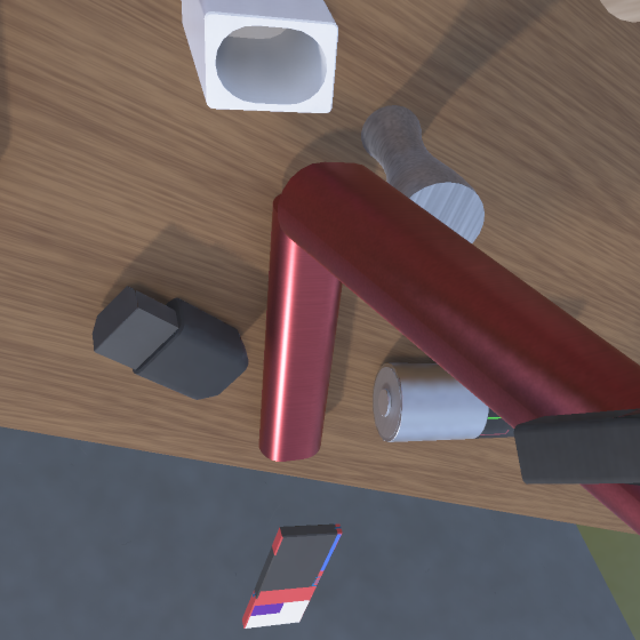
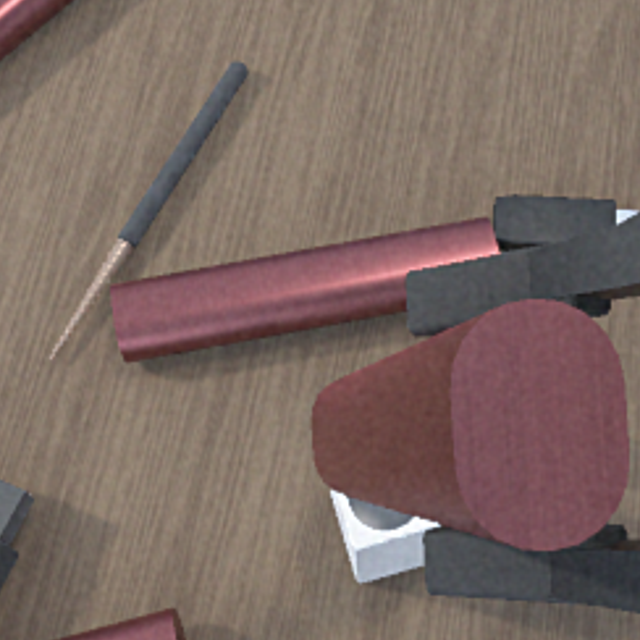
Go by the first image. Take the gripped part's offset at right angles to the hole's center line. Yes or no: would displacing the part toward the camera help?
Yes
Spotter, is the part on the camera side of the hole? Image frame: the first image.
No
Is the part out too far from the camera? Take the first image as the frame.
Yes
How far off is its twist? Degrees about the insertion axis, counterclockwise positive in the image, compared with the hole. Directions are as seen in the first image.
-11.2
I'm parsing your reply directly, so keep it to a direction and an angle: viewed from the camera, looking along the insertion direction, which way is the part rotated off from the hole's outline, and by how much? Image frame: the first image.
clockwise 11.2°
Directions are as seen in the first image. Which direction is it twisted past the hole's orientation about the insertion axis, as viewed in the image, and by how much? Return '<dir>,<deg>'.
clockwise,11.2
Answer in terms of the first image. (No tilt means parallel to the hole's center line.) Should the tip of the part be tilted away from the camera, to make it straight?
Yes
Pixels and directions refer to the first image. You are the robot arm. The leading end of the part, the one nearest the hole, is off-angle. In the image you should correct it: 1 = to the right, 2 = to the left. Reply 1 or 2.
1
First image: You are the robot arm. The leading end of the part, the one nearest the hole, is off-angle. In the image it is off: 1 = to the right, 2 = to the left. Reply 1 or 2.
2
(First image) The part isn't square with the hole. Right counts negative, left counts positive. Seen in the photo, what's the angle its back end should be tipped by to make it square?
20.8°
